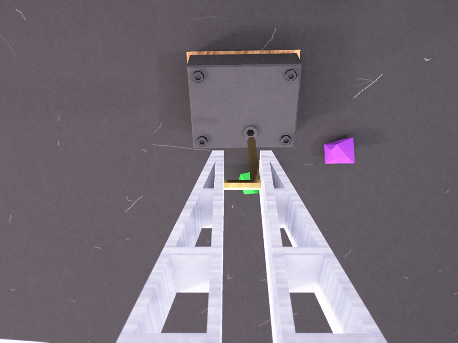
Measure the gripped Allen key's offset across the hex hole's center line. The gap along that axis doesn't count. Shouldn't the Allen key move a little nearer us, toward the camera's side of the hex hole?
No
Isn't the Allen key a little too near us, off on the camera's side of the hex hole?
Yes
